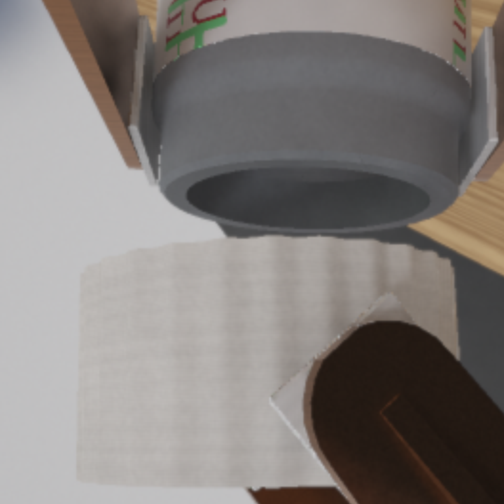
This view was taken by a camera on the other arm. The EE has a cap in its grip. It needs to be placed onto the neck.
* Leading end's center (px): x=266, y=279
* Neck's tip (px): x=306, y=202
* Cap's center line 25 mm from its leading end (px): x=270, y=462
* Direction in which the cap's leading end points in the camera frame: [-0.02, -0.98, 0.18]
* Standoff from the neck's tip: 13.4 mm
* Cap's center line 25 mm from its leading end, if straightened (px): x=259, y=461
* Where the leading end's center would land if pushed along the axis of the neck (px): x=270, y=186
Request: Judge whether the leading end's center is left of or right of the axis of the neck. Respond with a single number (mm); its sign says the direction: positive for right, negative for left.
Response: -5.5
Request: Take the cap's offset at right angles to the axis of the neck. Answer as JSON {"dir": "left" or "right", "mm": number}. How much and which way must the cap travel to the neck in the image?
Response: {"dir": "right", "mm": 5.5}
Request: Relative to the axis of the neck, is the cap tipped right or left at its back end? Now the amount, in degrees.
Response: Right, 3°
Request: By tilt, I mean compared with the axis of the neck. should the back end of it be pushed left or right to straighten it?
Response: left
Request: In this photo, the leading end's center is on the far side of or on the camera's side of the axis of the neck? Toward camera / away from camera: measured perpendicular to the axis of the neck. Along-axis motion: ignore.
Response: Camera's side
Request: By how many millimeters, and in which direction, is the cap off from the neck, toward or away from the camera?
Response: 8.6 mm toward the camera
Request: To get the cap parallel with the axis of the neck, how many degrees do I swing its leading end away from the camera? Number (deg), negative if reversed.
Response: -2
